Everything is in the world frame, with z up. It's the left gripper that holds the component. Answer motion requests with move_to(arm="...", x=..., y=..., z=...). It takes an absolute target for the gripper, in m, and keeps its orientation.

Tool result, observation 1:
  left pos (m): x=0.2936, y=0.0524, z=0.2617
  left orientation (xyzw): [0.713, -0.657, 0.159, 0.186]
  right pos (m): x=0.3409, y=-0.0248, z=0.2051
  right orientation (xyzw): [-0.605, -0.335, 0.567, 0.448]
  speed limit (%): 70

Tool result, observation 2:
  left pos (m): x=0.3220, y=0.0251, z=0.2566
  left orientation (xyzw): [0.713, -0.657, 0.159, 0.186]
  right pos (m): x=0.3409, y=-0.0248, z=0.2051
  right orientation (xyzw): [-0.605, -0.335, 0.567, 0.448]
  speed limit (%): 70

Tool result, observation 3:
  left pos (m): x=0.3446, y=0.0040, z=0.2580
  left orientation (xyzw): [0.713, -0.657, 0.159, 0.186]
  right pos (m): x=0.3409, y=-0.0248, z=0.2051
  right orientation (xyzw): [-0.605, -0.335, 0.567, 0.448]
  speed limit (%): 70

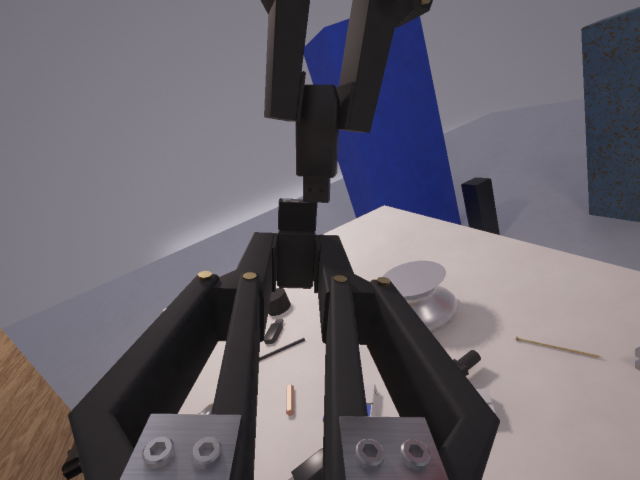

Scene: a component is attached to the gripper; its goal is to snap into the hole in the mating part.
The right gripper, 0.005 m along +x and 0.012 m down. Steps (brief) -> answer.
Now at x=0.3409, y=-0.0248, z=0.2051
Move by x=0.0050, y=0.0000, z=-0.0120
x: 0.3409 + 0.0050 = 0.3459
y: -0.0248 + 0.0000 = -0.0248
z: 0.2051 - 0.0120 = 0.1931
=> move_to(arm="right", x=0.3459, y=-0.0248, z=0.1931)
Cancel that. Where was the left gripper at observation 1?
x=0.2936, y=0.0524, z=0.2617
